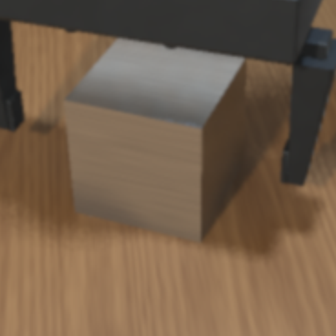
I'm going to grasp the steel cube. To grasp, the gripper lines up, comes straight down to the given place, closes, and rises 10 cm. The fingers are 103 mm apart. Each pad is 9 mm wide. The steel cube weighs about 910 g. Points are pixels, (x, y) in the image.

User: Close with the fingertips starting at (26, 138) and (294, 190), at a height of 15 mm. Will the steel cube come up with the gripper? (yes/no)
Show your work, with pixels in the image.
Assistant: Way in: clear.
The fingers overlap it by 34 mm from their tips.
Width at the pads: 48 mm
Once gripped, the pads press on it head-on.
Weight: about 910 g
Center of mass: (160, 134), 6 mm horizontally from the middle of where it's gripped
The pads can hold that.
Answer: yes
